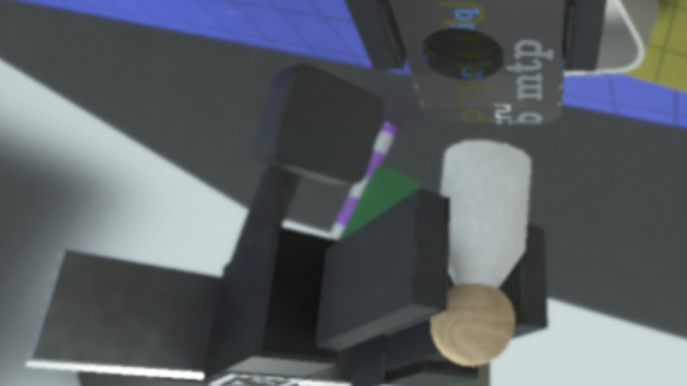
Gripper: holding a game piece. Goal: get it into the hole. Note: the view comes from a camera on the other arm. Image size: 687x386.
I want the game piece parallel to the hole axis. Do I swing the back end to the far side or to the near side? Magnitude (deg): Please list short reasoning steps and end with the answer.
If it were straight, the game piece would be seen about 62° from end-on
It's seen about 67° from end-on
Its back end leans 67 - 62 = 5° to the far side, so its leading end points to the near side
Final answer: 5 degrees to the near side
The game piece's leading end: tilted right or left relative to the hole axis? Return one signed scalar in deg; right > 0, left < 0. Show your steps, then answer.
Leading end at (488, 157)
30 mm back along its center line: (474, 307)
If it were straight, that would be at (483, 305)
The difference has a component of 7.9 px left
At about 5.54 px/mm, that's 7.9 / 5.54 = 1.4 mm
Its back end leans asin(1.4 / 30) = 3° that way, so its leading end points right
Final answer: 3
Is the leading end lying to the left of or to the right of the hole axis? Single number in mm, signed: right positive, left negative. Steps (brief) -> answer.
Leading end at (488, 157), hole at (463, 55)
Gap along the axis ≈ 24.5 mm
Pushed straight in, it lands at (492, 56)
Its miss has a component of 29.3 px right
Scale that way ≈ 4.73 px/mm
Offset = 29.3 / 4.73 = 6.2 mm
Final answer: 6.2
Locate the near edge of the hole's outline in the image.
(463, 28)
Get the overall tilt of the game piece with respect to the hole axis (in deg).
5
